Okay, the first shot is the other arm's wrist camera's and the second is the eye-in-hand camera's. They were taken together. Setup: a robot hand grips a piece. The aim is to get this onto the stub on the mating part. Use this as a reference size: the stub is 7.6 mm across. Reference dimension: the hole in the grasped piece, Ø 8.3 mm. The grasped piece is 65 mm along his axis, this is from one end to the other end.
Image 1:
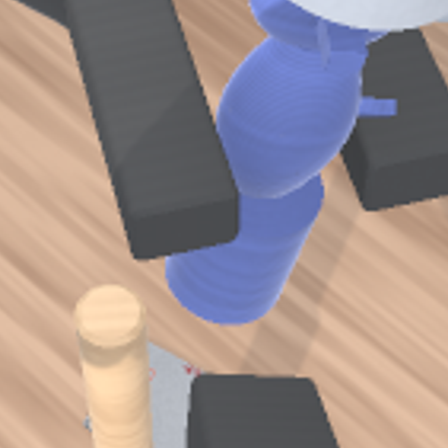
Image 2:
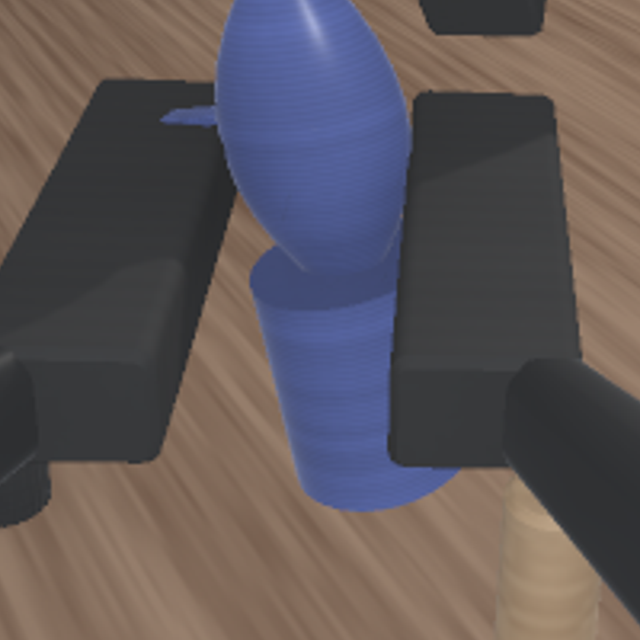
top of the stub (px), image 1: (110, 312)
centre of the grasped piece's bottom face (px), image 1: (222, 275)
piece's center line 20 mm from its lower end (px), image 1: (270, 154)
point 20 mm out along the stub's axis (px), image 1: (98, 203)
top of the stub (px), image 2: (556, 488)
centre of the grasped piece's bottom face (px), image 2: (386, 455)
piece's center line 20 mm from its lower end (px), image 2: (331, 204)
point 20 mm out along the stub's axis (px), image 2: (576, 242)
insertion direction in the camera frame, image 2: [-0.07, 0.93, 0.36]
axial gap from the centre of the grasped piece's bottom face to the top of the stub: 2.6 mm
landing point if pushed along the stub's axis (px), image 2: (385, 485)
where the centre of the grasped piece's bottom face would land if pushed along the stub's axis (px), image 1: (222, 287)
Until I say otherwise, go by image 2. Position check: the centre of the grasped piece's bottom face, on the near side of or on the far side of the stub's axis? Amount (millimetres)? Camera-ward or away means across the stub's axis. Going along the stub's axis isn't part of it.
near side, 0.4 mm
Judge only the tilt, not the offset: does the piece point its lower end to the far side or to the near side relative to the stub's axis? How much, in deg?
far side, 0.2 deg
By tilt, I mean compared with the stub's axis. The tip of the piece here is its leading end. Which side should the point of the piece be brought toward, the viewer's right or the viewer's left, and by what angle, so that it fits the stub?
The viewer's left, 11.6°
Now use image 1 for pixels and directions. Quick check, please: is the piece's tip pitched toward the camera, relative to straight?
Yes
